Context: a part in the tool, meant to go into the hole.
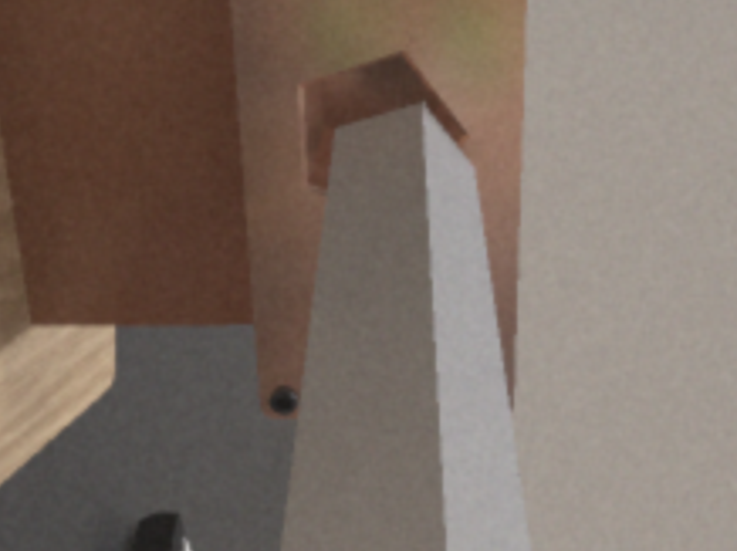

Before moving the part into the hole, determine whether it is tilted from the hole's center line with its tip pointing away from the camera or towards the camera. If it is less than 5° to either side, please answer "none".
towards

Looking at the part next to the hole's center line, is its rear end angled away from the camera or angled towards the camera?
away

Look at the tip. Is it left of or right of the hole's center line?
right

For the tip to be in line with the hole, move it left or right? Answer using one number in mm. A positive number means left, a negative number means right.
5

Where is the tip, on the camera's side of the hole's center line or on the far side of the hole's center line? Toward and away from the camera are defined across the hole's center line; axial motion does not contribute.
far side

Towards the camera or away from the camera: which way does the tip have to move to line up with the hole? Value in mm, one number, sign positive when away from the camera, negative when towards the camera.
-4

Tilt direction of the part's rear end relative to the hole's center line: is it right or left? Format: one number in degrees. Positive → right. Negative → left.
1

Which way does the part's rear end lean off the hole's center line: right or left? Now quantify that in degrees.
1° right
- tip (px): (398, 168)
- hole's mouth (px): (376, 137)
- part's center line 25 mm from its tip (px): (398, 238)
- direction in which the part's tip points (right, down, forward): [-0.01, -0.46, 0.89]
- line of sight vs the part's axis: 29°
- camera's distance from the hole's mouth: 19.0 cm
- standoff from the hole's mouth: 4 mm
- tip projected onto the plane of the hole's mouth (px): (398, 159)
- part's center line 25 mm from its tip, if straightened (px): (396, 221)
